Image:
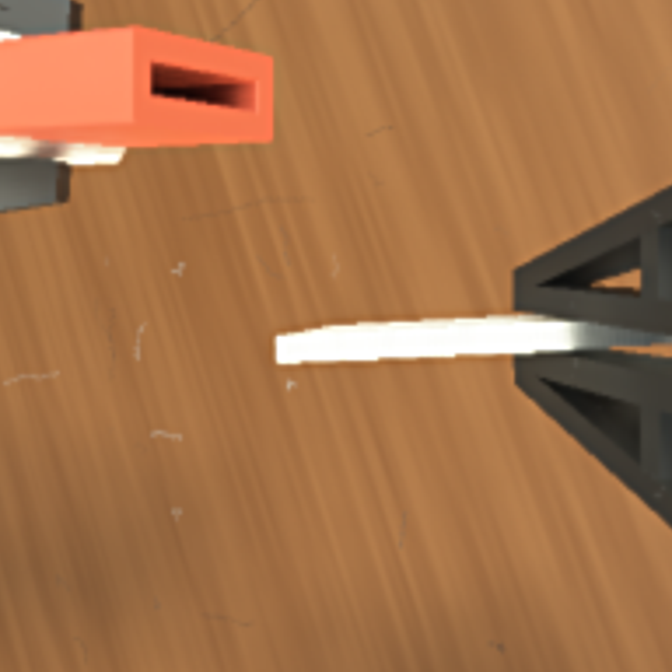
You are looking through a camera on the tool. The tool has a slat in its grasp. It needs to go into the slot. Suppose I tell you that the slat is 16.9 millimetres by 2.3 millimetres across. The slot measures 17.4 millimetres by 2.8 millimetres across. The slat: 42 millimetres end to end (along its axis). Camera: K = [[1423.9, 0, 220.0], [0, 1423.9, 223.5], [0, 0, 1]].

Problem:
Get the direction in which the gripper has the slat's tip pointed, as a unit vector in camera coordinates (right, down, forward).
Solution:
[-0.92, 0.08, 0.38]
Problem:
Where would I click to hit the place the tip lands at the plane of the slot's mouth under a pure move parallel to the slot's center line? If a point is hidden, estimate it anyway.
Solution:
x=290, y=342
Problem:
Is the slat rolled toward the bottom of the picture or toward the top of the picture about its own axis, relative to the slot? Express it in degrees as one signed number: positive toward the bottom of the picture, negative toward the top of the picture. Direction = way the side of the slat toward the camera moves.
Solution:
1
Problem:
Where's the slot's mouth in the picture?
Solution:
x=208, y=87
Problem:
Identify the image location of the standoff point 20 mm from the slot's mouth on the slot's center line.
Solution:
x=417, y=73
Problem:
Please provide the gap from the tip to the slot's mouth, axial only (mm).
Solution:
1.6
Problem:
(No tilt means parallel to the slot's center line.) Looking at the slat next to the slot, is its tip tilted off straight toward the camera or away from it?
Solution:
Its tip is tilted off toward the camera.
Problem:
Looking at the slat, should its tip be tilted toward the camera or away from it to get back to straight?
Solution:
away
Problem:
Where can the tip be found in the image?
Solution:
x=305, y=343
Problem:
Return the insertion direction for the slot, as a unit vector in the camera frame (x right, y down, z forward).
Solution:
[-0.85, 0.01, 0.53]
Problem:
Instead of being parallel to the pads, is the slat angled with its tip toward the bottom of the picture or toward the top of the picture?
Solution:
Down
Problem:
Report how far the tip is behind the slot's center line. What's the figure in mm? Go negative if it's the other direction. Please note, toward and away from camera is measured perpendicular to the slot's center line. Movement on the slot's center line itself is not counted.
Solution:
14.5
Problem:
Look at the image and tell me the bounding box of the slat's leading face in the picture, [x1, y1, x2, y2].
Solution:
[274, 326, 333, 362]
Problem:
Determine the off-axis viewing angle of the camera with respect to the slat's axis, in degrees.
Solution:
71
